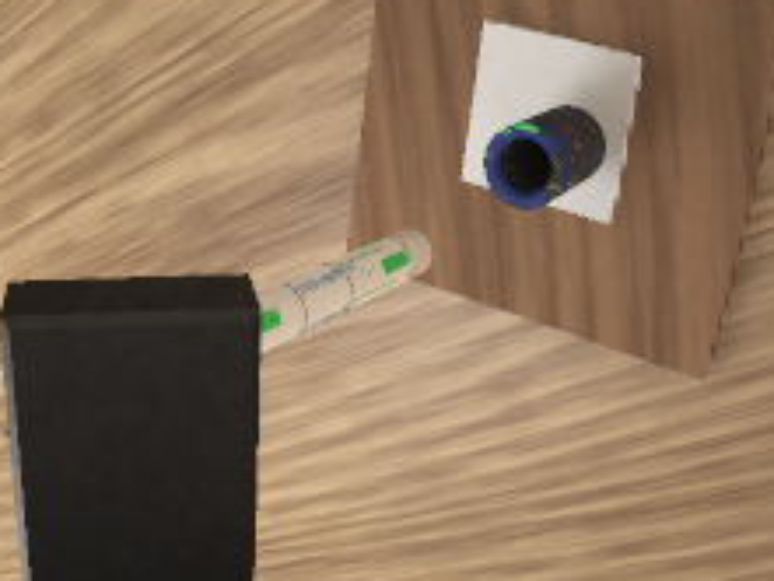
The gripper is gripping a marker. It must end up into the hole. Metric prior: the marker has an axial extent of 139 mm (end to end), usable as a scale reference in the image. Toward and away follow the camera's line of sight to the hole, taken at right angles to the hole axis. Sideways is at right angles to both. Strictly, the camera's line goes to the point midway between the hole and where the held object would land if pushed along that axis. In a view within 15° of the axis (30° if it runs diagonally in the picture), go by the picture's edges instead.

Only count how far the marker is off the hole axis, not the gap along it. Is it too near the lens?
No
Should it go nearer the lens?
Yes
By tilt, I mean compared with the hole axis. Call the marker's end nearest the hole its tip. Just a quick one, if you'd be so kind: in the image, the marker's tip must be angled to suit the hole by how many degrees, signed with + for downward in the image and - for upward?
-1.9°
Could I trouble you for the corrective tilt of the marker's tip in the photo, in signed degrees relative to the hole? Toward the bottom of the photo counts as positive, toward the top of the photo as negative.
-1.9°
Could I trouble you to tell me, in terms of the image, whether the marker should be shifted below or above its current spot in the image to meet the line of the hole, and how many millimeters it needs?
Above, 6.0 mm
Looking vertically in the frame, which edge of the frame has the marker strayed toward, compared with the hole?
The bottom edge
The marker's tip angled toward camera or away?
away
